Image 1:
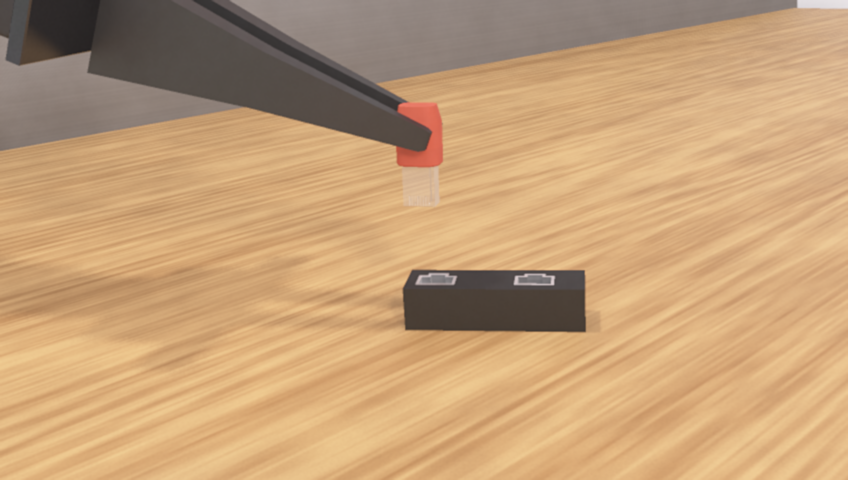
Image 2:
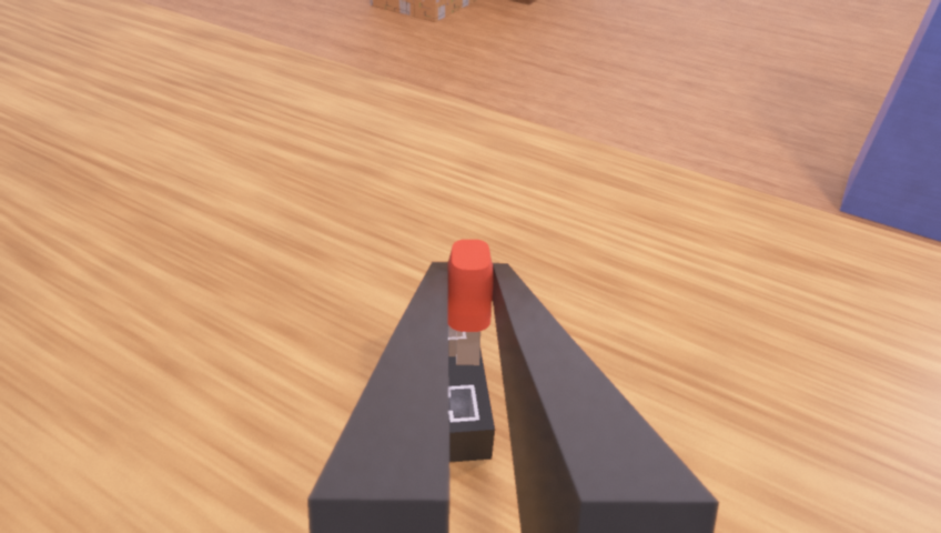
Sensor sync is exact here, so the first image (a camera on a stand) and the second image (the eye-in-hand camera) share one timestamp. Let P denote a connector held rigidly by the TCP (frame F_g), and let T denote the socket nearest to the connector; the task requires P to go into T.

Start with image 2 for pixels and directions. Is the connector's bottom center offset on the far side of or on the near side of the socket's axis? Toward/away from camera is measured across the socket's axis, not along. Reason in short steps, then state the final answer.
Image 2: bottom at (467, 350), socket at (462, 403)
Image 1: bottom at (421, 204), socket at (436, 280)
Let g be the gap along the axis, d the offset away from image 2's camera, and s the offset to the right in image 2
s ≈ 0.7 mm
In image 2 it looks 15.1 mm out along the axis: 0.63 g + 0.78 d = 15.1
In image 1 it looks 27.4 mm out along the axis: 0.94 g - 0.11 d - 0.33 s = 27.4
Solving: g = 28.9 mm, d = -4.0 mm
Answer: near side
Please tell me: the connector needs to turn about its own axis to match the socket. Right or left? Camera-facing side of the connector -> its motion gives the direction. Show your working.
Across its bottom, its midline runs from (452, 350) to (482, 351)
Matched to the socket, that would run from (452, 351) to (482, 349)
So it's rolled about 6° left
Answer: right
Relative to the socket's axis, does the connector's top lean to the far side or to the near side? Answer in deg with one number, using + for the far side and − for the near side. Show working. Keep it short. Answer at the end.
Bottom at (467, 350)
30 mm back along its center line: (470, 271)
If it were straight, that would be at (471, 273)
The difference has a component of 1.0 px to the far side
At about 2.44 px/mm, that's 1.0 / 2.44 = 0.4 mm
Its top leans asin(0.4 / 30) = 1° that way, so its bottom points to the near side
Answer: 1
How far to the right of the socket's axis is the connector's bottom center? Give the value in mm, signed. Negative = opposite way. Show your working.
Bottom at (467, 350), socket at (462, 403)
Gap along the axis ≈ 29.0 mm
Pushed straight in, it lands at (463, 412)
Its miss has a component of 2.0 px right
Scale that way ≈ 3.09 px/mm
Offset = 2.0 / 3.09 = 0.6 mm
Answer: 0.6
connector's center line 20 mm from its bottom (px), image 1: (419, 149)
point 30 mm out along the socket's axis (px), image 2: (465, 338)
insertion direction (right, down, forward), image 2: [-0.04, 0.77, 0.64]
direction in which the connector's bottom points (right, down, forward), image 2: [-0.03, 0.78, 0.63]
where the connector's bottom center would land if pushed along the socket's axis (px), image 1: (425, 280)
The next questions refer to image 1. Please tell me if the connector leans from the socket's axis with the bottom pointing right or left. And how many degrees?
left, 1°
